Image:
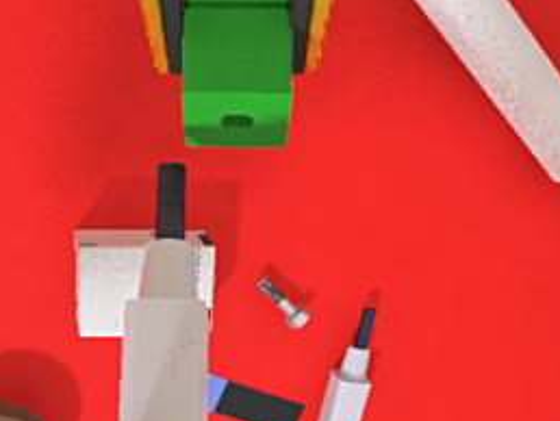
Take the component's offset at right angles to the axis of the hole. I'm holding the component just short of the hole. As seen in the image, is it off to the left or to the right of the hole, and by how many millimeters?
To the left, 9 mm
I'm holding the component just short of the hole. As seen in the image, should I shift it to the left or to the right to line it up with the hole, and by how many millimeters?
To the right, 9 mm
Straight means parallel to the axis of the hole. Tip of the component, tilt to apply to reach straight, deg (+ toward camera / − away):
2°
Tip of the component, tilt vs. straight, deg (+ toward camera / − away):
-2°
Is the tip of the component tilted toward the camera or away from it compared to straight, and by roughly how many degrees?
Away from the camera, 2°
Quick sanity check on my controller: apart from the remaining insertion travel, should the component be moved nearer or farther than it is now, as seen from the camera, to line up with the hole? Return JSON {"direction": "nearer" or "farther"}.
{"direction": "nearer"}
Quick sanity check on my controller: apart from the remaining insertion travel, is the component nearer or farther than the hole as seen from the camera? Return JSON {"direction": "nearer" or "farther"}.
{"direction": "farther"}
